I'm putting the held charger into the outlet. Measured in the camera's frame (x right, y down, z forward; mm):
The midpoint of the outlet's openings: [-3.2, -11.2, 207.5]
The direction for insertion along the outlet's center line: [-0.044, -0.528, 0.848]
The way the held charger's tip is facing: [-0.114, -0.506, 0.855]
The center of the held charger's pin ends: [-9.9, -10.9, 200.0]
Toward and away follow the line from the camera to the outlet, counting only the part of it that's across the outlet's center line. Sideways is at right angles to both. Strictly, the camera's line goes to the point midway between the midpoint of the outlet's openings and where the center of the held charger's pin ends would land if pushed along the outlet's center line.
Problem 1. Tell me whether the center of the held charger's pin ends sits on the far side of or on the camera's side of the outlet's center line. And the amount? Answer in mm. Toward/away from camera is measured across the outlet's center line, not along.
4 mm to the camera's side
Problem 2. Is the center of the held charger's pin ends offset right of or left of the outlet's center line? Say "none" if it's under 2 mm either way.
left
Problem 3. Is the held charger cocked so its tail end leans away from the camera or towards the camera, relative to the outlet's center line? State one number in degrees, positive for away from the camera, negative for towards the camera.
-1.2
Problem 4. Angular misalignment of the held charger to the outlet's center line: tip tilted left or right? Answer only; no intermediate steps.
left
